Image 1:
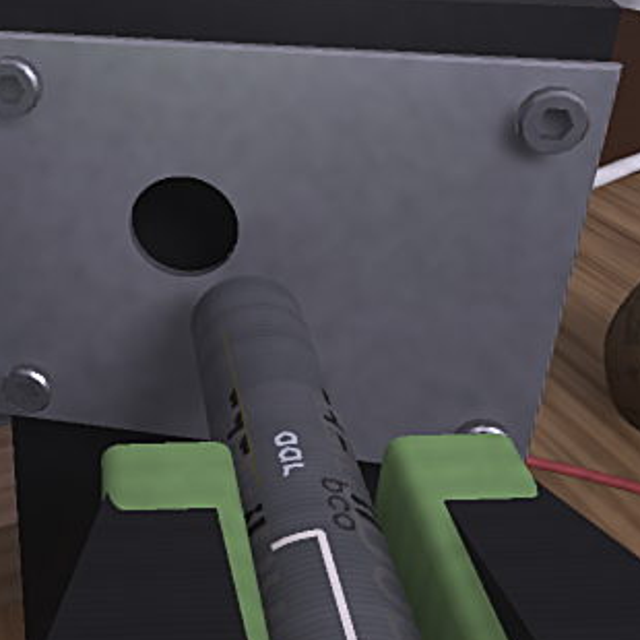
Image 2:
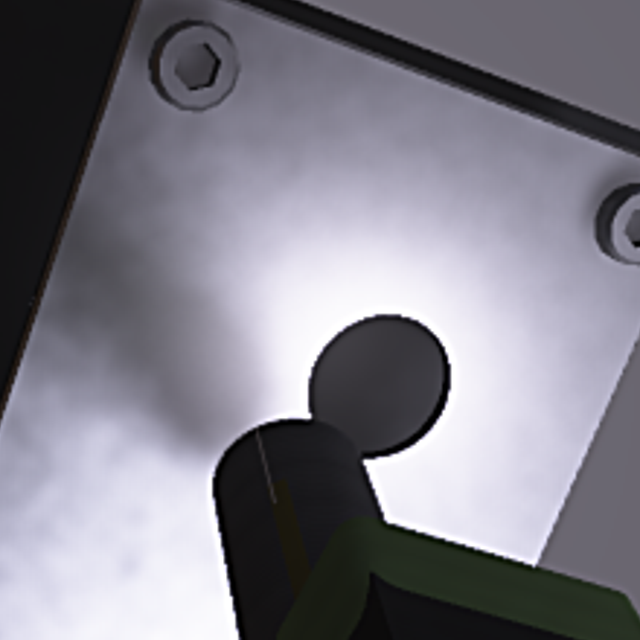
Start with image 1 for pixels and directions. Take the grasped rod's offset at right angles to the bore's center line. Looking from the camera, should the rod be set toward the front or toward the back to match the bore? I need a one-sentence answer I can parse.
It should be set toward the front.
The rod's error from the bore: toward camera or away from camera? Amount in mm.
Away from camera, 5.8 mm.
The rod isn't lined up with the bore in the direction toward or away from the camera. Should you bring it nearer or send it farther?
Nearer
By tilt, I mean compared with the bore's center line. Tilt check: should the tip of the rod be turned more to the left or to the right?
right
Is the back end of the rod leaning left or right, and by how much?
Right, 15°
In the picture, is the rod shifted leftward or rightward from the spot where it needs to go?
It's shifted rightward.
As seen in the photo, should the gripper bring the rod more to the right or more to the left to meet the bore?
It should bring it more to the left.
